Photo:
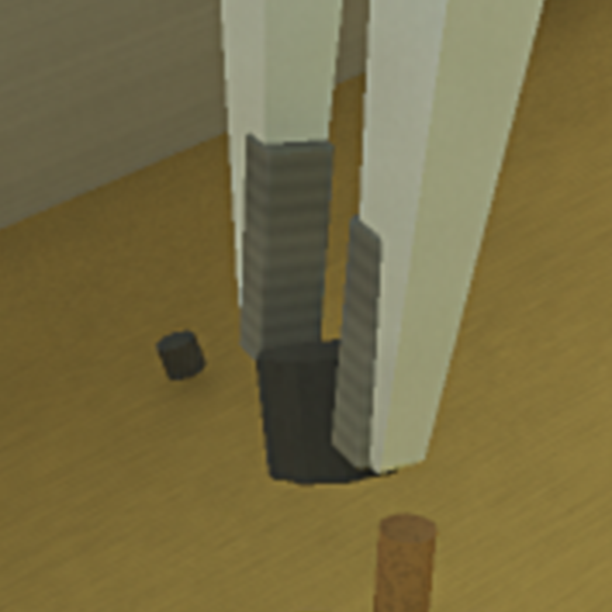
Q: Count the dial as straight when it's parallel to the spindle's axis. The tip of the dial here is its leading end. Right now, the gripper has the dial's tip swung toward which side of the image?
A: Right
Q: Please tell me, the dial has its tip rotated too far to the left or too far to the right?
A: Too far to the right.
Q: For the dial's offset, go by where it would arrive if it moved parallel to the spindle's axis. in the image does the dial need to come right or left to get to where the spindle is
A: right
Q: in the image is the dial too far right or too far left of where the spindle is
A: too far left
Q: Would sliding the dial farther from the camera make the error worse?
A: Yes
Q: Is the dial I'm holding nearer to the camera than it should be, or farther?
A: It's farther than it should be.
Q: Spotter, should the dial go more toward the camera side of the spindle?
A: Yes
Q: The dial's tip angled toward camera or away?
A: toward
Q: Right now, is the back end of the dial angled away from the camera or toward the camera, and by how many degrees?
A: Away from the camera, 15 degrees
